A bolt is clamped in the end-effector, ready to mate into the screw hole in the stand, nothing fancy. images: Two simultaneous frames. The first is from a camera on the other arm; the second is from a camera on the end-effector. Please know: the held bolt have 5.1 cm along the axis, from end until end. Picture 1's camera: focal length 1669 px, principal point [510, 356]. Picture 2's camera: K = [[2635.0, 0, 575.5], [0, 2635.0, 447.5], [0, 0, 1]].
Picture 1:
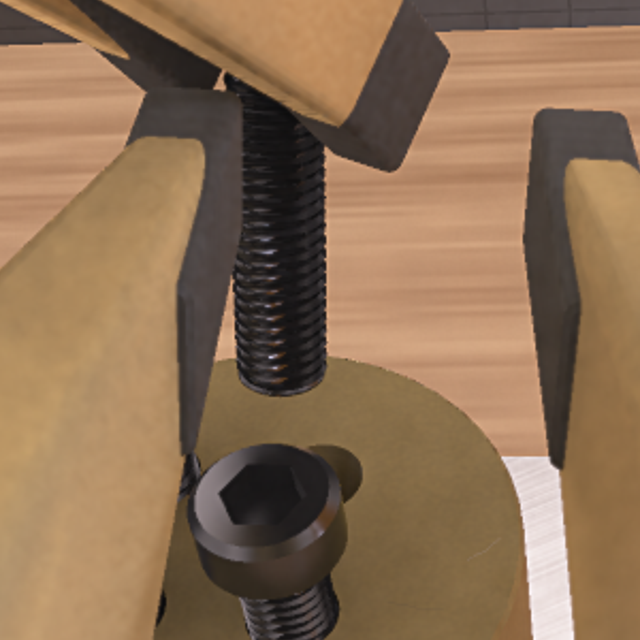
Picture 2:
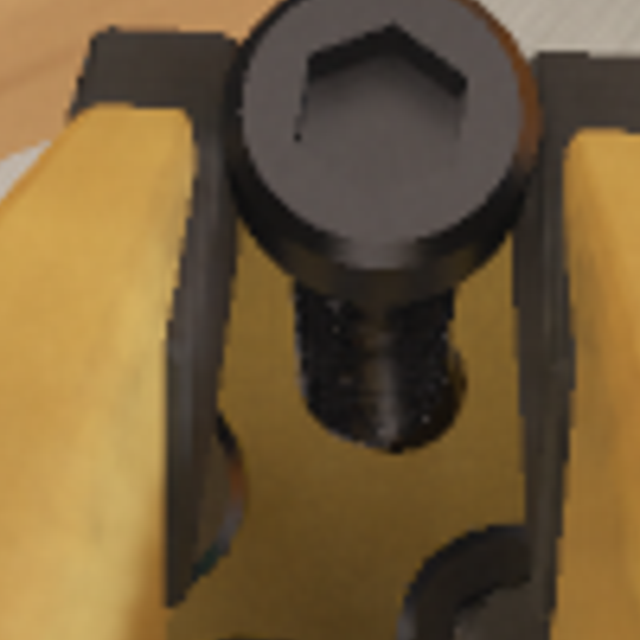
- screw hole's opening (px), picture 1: [318, 477]
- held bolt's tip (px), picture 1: [282, 373]
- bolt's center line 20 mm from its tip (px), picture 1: [277, 214]
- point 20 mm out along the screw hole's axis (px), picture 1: [293, 357]
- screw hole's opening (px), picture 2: [395, 382]
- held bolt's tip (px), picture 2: [370, 376]
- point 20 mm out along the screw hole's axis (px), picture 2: [398, 371]
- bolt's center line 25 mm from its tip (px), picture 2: [375, 265]
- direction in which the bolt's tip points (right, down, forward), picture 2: [-0.09, 0.23, 0.97]
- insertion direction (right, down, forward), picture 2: [-0.08, 0.01, 1.00]
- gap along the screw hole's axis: 17 mm
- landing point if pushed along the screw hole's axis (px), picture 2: [371, 385]
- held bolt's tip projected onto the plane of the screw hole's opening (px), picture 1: [304, 474]
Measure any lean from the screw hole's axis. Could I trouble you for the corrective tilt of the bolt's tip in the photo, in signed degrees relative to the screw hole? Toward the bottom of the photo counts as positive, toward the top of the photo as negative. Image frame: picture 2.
-13°
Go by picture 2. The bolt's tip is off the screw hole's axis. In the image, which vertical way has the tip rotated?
Down
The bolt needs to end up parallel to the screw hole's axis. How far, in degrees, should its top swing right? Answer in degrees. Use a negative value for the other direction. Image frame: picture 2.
-1
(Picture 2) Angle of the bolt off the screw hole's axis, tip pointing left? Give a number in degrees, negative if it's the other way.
+1
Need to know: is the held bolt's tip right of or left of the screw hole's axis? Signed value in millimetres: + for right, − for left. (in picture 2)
-2
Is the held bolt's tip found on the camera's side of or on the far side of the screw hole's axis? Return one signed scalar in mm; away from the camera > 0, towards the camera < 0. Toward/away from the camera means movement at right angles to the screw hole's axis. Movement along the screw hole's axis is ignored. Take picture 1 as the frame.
+1
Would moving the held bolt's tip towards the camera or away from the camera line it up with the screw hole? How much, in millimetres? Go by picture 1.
1 mm towards
